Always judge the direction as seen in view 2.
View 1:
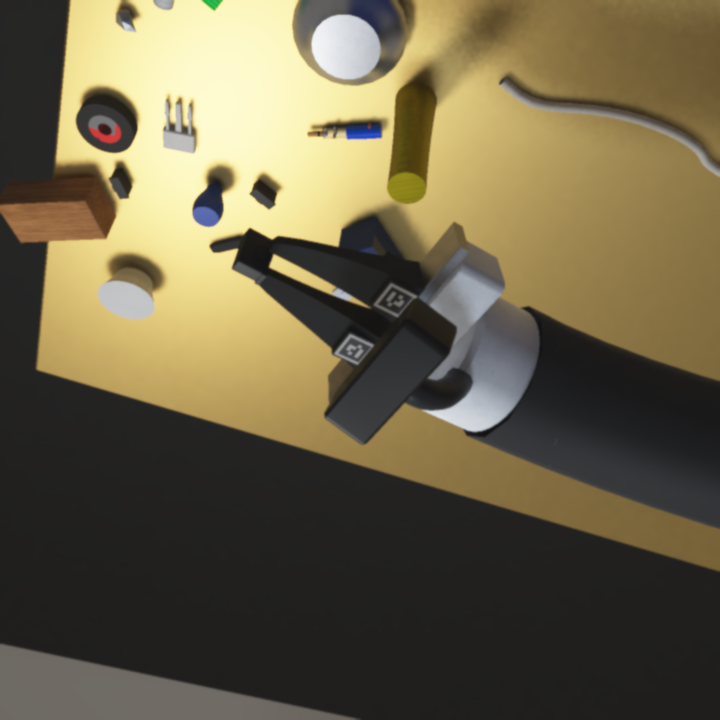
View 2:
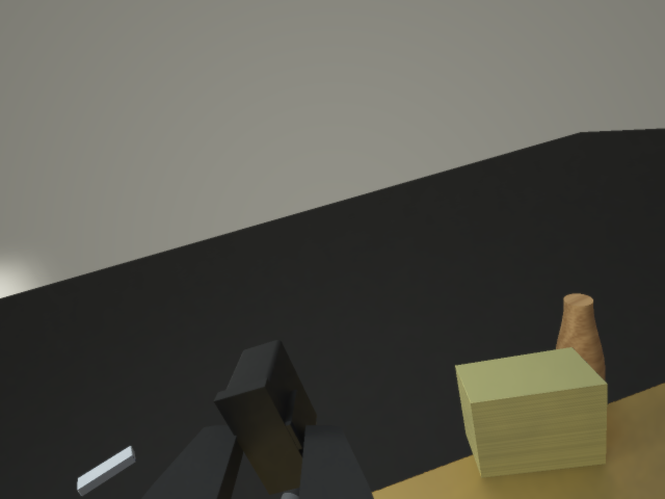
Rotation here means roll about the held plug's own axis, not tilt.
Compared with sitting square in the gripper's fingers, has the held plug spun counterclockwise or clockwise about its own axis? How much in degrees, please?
Counterclockwise, 20 deg
